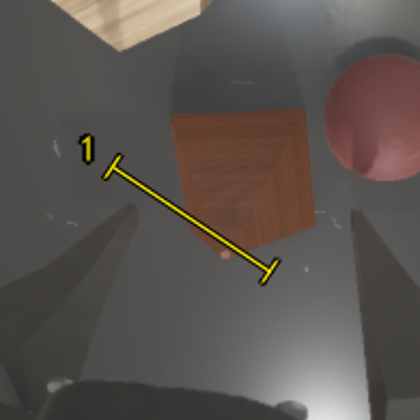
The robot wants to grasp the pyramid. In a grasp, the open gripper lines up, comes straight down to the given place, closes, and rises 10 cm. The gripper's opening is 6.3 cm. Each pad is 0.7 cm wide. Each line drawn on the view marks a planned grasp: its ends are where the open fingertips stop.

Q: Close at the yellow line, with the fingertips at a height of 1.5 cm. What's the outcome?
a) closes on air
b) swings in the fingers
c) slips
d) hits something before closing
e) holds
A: c
